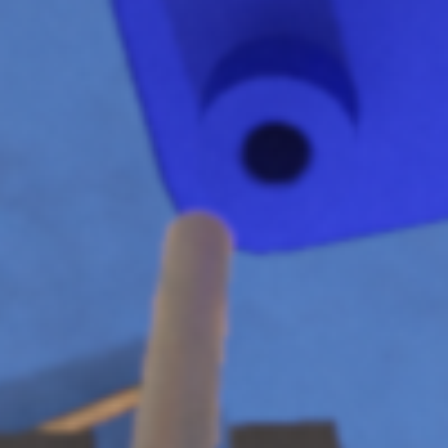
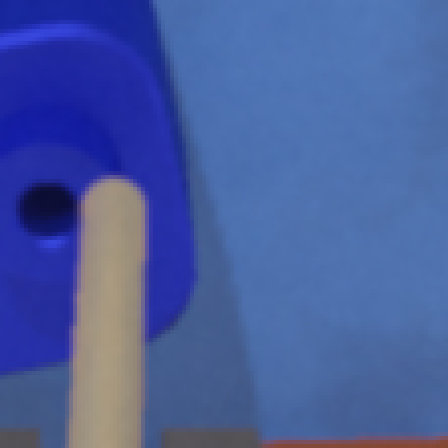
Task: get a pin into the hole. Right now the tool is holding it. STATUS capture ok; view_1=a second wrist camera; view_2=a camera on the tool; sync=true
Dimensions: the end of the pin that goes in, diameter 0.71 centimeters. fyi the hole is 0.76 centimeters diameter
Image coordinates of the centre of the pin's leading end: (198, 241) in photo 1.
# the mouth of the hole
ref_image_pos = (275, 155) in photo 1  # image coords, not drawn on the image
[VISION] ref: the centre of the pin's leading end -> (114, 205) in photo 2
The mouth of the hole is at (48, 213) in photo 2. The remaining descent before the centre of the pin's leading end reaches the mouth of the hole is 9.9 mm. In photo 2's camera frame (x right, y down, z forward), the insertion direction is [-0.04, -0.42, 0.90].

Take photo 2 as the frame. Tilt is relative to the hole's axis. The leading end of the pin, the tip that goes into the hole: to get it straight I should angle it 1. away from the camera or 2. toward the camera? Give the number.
1

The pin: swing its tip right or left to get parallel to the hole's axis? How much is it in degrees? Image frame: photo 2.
2° left

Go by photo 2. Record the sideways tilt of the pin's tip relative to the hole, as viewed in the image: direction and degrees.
Right, 2°

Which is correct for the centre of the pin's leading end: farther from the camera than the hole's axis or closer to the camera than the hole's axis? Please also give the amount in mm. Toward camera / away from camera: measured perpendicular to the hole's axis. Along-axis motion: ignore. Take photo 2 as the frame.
5.6 mm closer

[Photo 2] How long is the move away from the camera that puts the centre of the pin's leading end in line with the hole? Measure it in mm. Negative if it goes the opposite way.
5.6

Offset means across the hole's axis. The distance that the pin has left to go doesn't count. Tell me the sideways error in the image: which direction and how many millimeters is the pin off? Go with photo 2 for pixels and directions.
Right, 7.8 mm

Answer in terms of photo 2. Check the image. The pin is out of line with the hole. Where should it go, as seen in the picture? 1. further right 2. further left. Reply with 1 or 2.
2
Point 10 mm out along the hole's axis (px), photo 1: (272, 193)
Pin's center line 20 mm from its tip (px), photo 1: (190, 314)
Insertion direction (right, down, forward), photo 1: [0.04, -0.42, 0.90]
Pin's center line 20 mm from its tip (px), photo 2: (110, 297)
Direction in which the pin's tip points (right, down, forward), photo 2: [-0.01, -0.50, 0.87]
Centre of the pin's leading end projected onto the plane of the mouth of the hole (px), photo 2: (113, 171)
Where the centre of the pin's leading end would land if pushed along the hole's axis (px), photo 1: (205, 201)

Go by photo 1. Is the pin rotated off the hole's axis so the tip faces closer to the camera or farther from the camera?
Farther

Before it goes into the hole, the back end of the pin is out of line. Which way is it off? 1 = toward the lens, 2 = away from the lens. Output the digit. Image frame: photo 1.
1
